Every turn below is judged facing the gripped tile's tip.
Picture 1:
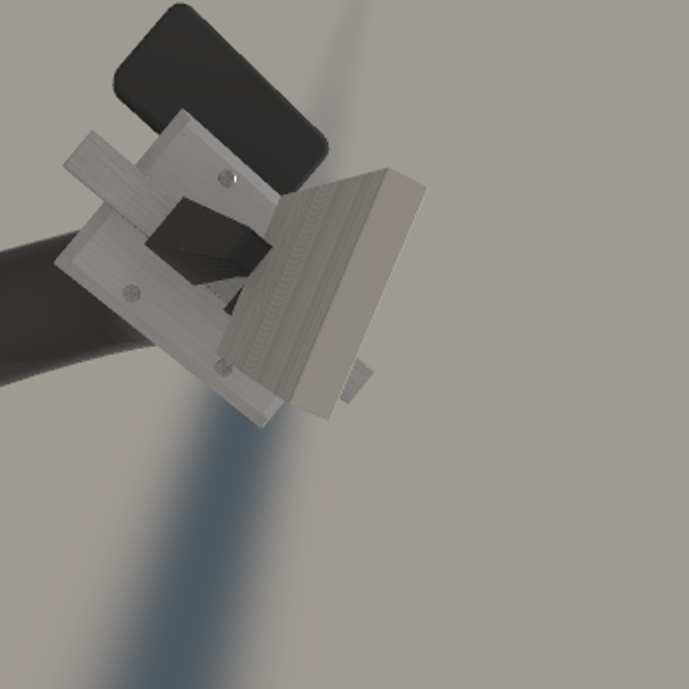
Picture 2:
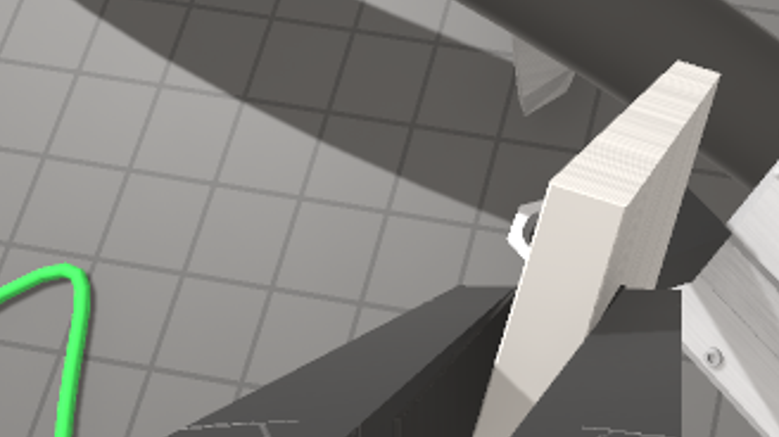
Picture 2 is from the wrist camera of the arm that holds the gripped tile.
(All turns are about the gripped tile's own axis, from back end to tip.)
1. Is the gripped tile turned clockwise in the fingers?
no
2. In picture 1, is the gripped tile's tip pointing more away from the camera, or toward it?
toward
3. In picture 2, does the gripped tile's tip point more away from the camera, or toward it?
away
